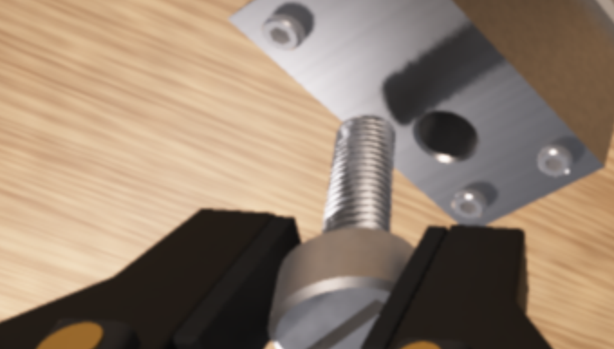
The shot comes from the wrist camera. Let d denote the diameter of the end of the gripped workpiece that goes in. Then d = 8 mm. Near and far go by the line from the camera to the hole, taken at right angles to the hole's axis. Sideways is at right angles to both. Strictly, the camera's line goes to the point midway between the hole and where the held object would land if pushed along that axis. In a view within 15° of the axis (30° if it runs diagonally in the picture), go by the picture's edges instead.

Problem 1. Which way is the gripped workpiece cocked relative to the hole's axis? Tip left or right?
left
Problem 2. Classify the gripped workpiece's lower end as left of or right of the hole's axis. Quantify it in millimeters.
10 mm left
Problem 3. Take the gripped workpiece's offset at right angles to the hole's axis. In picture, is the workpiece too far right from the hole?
No
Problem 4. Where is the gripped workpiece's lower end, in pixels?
(366, 133)
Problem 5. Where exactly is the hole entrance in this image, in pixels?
(446, 136)
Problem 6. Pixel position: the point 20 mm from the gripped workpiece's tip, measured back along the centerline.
(356, 234)
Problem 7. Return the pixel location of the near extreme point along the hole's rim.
(459, 117)
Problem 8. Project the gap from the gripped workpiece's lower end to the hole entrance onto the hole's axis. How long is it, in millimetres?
3 mm
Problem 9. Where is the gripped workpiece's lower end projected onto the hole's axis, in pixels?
(440, 147)
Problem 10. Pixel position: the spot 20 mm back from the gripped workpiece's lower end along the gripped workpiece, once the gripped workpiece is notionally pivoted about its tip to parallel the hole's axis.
(295, 234)
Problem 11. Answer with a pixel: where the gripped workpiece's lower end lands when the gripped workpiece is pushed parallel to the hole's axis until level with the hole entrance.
(374, 122)
